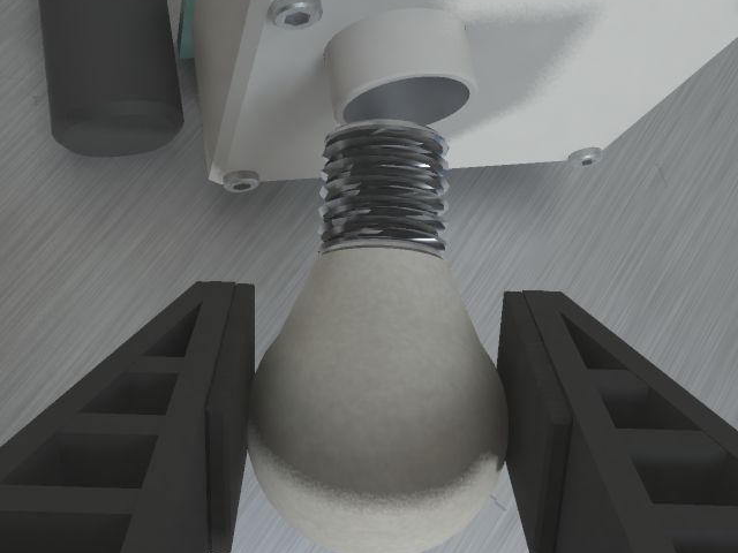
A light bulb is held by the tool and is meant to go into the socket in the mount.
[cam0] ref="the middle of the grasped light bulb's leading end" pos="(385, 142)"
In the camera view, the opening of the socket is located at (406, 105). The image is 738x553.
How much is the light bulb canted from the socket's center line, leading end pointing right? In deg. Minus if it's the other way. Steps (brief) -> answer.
Leading end at (385, 142)
50 mm back along its center line: (372, 537)
If it were straight, that would be at (456, 533)
The difference has a component of 82.7 px left
At about 8.5 px/mm, that's 82.7 / 8.5 = 9.7 mm
Its tail end leans asin(9.7 / 50) = 11° that way, so its leading end points right
So: +11

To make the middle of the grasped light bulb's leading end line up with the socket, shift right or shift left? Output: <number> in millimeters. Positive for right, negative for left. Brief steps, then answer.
Leading end at (385, 142), socket at (406, 105)
Gap along the axis ≈ 8.5 mm
Pushed straight in, it lands at (375, 84)
Its miss has a component of 26.2 px left
Scale that way ≈ 7.16 px/mm
Offset = 26.2 / 7.16 = 3.7 mm
So: +3.7

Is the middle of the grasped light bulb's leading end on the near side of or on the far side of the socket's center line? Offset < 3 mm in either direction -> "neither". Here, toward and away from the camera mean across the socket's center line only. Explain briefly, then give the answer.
Leading end at (385, 142), socket at (406, 105)
Gap along the axis ≈ 8.5 mm
Pushed straight in, it lands at (375, 84)
Its miss has a component of 26.9 px to the near side
Scale that way ≈ 2.89 px/mm
Offset = 26.9 / 2.89 = 9.3 mm
So: Near side
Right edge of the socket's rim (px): (469, 93)
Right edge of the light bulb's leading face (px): (443, 141)
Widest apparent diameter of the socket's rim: 129 px
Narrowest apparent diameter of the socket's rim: 50 px
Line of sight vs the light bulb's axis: 68 deg
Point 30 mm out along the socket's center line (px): (444, 307)
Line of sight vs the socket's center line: 67 deg
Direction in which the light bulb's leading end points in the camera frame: [0.05, -0.95, 0.30]
